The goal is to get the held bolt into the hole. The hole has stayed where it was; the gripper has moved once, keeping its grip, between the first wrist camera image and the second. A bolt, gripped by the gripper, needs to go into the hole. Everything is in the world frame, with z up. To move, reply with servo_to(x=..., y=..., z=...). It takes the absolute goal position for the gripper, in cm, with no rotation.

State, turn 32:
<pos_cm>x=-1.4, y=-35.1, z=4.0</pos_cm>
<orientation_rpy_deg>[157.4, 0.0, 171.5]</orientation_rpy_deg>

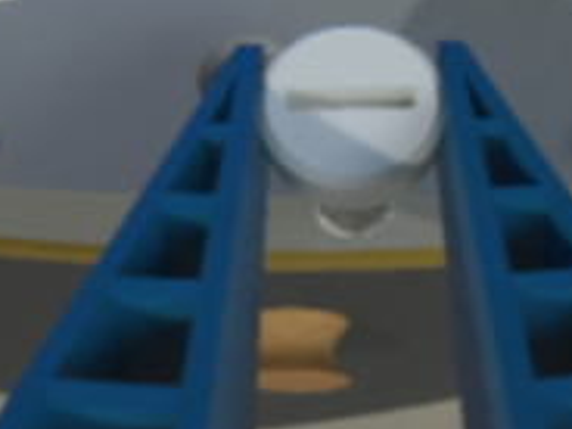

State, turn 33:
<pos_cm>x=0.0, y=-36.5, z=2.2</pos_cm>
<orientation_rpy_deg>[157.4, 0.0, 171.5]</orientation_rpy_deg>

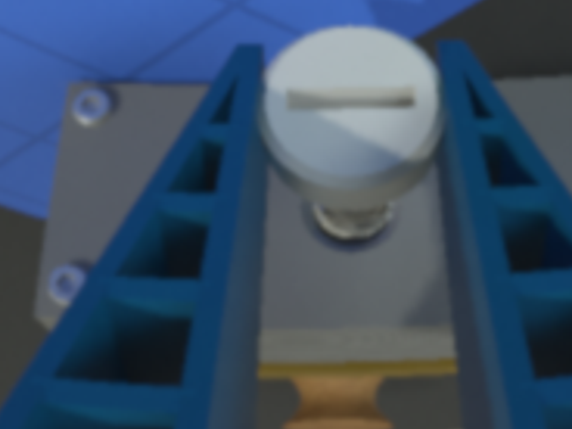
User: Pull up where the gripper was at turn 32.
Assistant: x=-1.4, y=-35.1, z=4.0
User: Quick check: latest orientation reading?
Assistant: [157.4, 0.0, 171.5]
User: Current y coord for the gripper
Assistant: -36.5 cm
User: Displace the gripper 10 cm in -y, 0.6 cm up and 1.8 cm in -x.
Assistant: servo_to(x=-1.8, y=-46.5, z=2.8)
